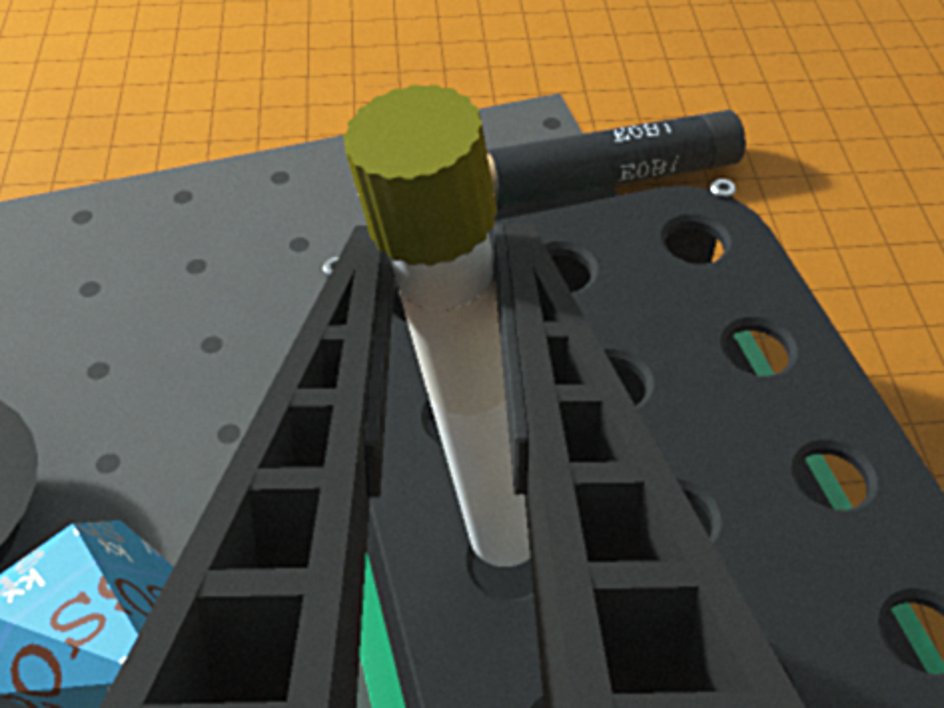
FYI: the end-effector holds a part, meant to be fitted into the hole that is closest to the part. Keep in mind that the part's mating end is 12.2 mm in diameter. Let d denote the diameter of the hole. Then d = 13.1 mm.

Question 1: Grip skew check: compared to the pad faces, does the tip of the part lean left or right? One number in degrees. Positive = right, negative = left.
+8
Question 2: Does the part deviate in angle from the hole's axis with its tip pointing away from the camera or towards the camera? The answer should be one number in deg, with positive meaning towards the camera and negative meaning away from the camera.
-1
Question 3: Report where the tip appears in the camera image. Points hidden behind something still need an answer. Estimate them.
(507, 535)
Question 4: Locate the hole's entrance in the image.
(510, 559)
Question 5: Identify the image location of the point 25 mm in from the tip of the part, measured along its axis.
(488, 455)
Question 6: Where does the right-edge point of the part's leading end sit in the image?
(539, 535)
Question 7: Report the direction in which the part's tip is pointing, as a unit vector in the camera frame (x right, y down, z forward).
[0.14, 0.67, 0.73]
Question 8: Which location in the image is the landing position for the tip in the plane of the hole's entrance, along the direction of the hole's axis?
(505, 558)
